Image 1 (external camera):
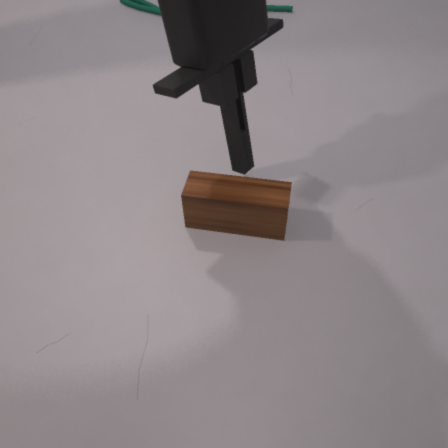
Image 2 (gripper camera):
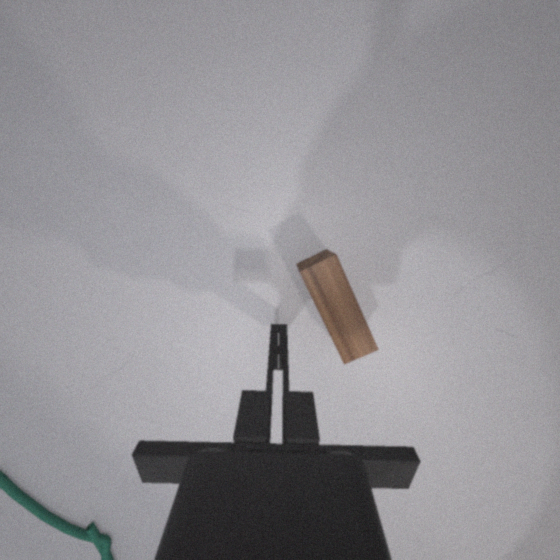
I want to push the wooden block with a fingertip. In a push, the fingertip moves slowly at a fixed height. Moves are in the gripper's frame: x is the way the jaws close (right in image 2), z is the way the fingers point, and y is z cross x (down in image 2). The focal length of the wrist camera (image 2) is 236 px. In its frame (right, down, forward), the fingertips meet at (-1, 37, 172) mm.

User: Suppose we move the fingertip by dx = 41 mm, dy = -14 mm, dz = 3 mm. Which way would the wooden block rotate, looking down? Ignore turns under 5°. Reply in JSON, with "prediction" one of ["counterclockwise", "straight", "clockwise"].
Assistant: {"prediction": "counterclockwise"}

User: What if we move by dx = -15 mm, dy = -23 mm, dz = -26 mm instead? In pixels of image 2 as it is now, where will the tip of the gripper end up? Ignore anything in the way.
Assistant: (254, 324)

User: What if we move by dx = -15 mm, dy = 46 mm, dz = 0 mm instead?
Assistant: (258, 377)

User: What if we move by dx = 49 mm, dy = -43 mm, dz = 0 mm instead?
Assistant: (355, 277)
